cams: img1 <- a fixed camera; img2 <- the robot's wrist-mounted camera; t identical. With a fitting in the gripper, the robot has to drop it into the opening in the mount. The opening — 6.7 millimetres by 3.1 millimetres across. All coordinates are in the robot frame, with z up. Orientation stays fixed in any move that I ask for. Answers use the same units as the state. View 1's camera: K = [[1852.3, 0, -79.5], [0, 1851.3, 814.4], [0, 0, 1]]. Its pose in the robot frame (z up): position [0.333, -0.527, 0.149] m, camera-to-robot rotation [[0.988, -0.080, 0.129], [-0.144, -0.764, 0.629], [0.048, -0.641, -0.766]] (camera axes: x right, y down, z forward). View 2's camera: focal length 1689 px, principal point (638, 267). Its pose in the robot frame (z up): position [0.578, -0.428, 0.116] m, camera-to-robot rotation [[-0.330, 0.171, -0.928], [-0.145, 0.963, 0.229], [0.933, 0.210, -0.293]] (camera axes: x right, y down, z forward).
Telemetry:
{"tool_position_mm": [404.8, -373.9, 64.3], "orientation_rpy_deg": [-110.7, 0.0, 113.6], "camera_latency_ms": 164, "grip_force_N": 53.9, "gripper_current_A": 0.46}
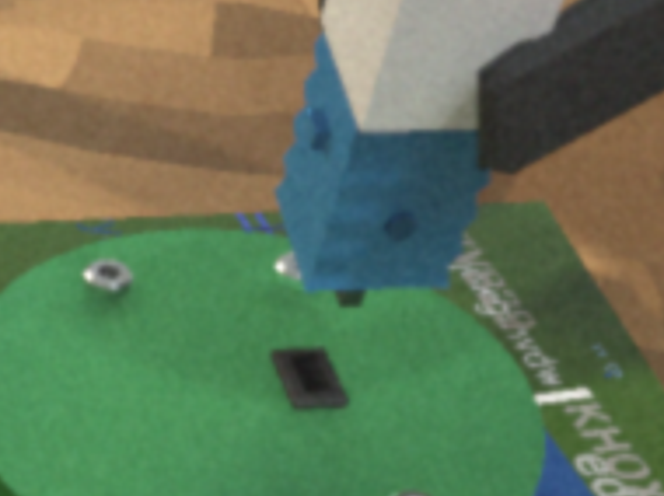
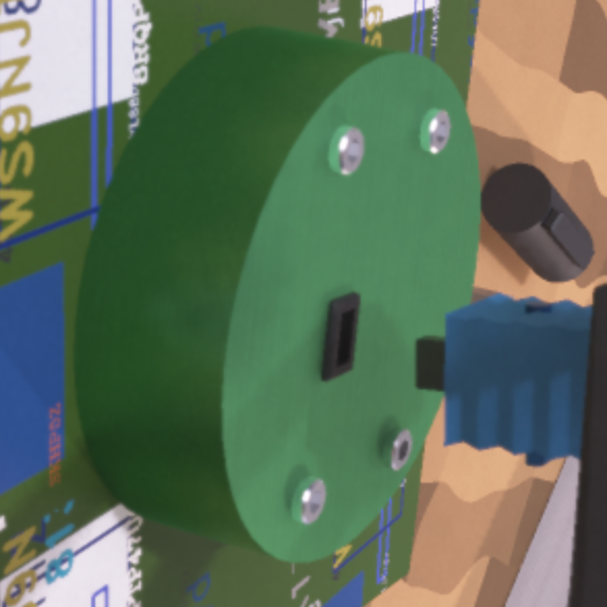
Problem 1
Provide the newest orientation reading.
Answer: [-110.7, 0.0, 113.6]

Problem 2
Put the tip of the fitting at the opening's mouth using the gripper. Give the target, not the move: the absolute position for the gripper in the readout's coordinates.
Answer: [403.5, -374.0, 53.8]

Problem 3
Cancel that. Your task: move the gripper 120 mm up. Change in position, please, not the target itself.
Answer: [0.0, 0.0, 120.0]
